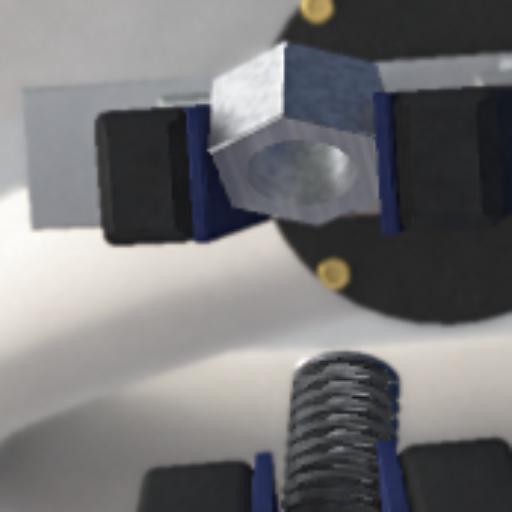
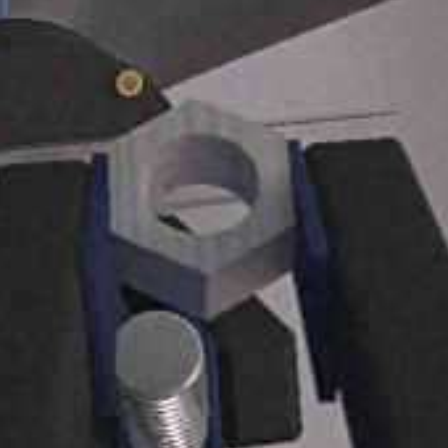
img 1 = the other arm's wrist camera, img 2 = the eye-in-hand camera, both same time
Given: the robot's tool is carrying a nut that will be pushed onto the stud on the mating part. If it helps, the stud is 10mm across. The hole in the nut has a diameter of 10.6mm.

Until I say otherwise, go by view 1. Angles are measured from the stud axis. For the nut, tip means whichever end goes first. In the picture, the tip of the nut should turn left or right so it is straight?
left
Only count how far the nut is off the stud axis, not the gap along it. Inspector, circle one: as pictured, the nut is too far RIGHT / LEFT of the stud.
Left
